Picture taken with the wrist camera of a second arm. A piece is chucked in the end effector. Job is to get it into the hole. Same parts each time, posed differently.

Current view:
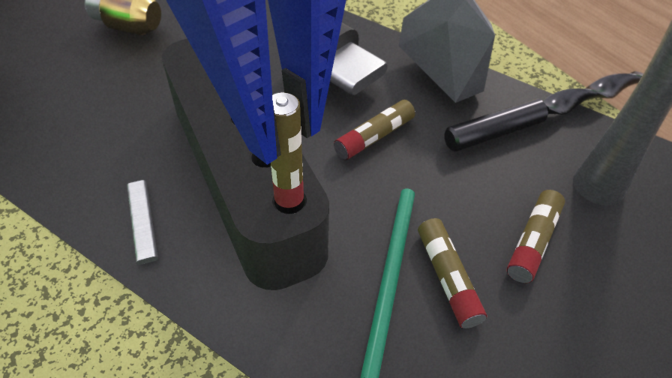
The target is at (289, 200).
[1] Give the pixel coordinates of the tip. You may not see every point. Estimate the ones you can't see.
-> (289, 196)

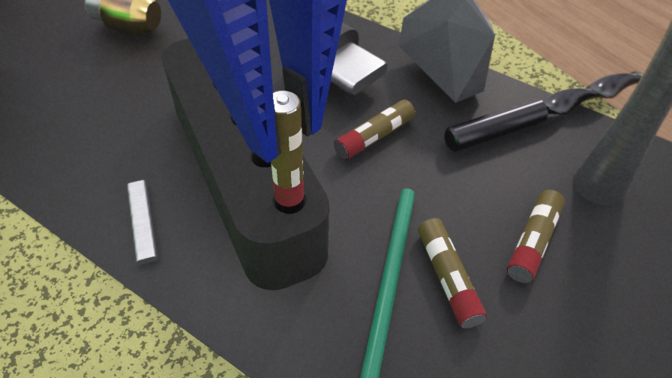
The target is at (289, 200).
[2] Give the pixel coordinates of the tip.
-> (289, 195)

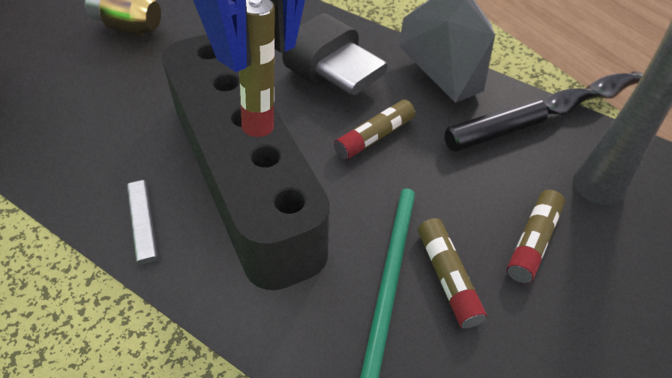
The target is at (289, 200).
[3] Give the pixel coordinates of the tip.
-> (257, 127)

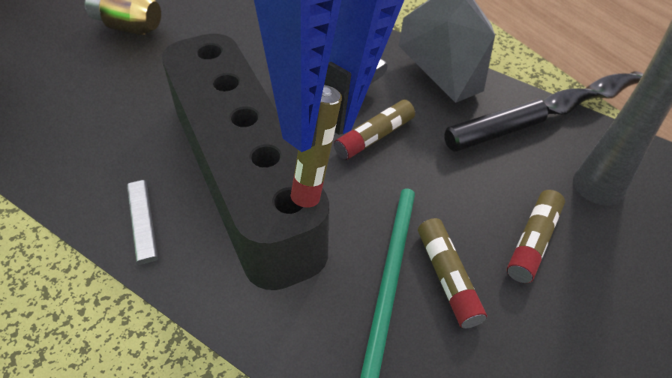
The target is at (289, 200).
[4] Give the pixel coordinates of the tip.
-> (305, 197)

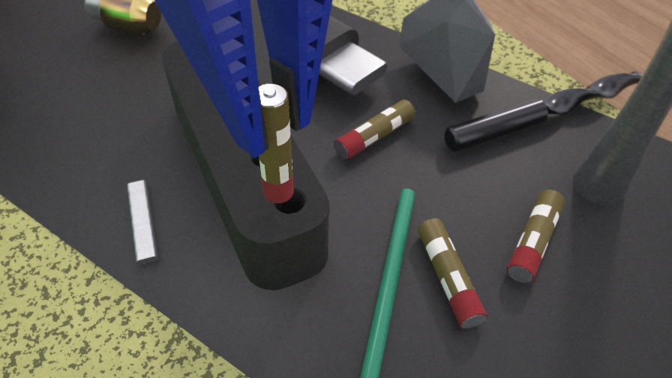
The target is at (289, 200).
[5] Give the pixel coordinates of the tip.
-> (278, 192)

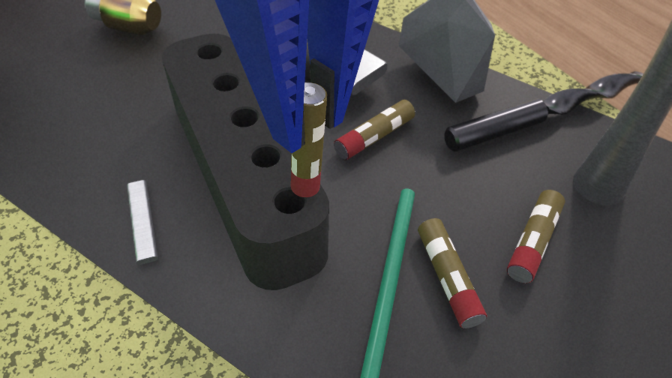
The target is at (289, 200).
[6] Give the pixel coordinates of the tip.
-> (305, 186)

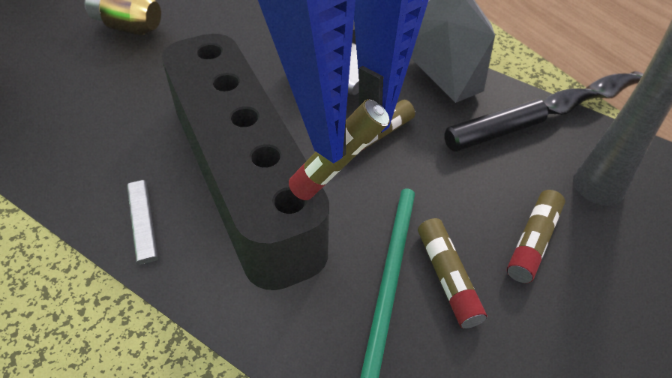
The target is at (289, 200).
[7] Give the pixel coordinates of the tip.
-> (300, 188)

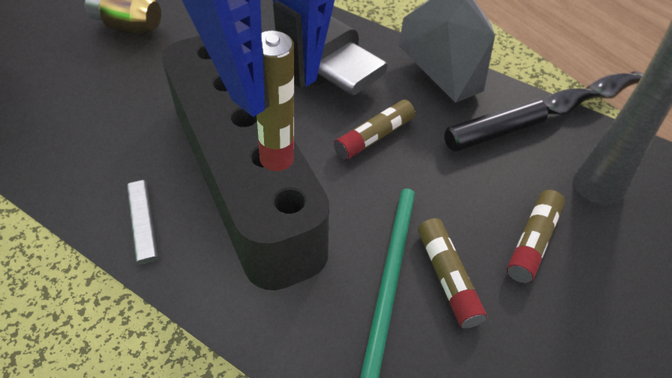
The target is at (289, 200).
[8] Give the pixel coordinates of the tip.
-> (276, 158)
